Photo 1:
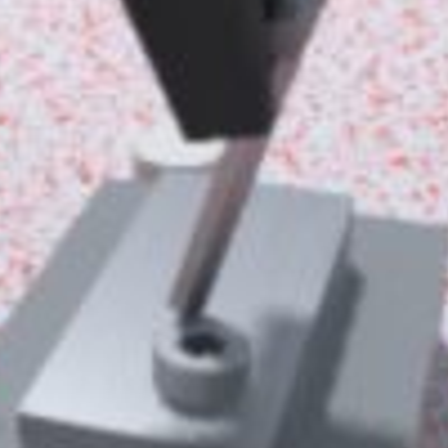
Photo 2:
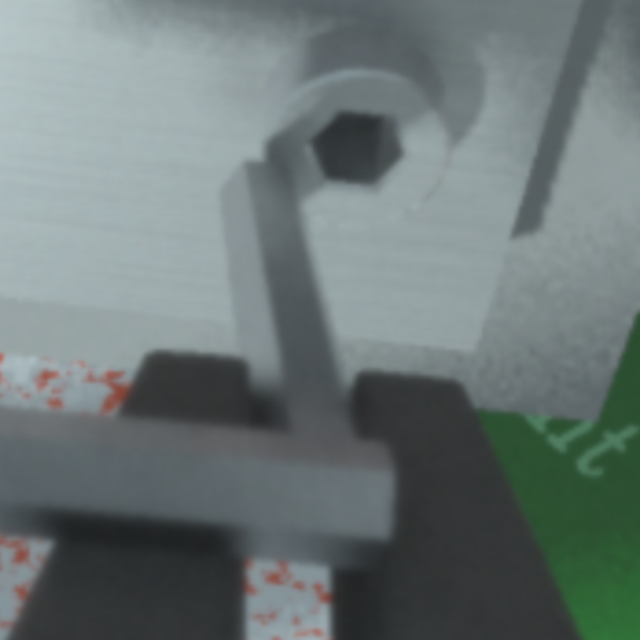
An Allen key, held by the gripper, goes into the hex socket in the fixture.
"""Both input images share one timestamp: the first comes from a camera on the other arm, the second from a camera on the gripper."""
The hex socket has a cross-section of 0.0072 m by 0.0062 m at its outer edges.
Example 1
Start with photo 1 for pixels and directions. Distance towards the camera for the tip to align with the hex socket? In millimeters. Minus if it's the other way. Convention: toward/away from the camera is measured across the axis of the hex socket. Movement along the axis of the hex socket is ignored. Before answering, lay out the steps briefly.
Photo 1: tip at (185,307), hex socket at (201,342)
Photo 2: tip at (259,194), hex socket at (357,153)
Let g be the gap along the axis, d the offset away from photo 1's camera, and s the offset to the right in photo 1
s ≈ -2.4 mm
In photo 1 it looks 5.0 mm out along the axis: 0.82 g + 0.58 d = 5.0
In photo 2 it looks -7.7 mm across the axis (right is positive): -1.0 d + 0.04 s = -7.7
Solving: g = 0.7 mm, d = 7.6 mm
=> 7.6
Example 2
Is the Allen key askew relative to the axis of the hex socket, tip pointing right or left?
Left
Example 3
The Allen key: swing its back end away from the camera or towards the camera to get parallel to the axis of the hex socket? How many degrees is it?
4 degrees away
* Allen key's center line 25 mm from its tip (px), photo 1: (237,169)
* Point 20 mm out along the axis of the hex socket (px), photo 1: (204,220)
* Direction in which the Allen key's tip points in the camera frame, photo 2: [-0.02, -0.32, 0.95]
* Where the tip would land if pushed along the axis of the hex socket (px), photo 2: (259,188)
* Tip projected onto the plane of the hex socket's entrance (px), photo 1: (185,312)
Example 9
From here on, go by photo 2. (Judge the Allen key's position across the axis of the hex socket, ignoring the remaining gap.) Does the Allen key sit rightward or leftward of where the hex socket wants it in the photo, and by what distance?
Leftward, 7.5 mm
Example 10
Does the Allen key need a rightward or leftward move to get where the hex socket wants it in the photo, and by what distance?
Rightward, 7.5 mm
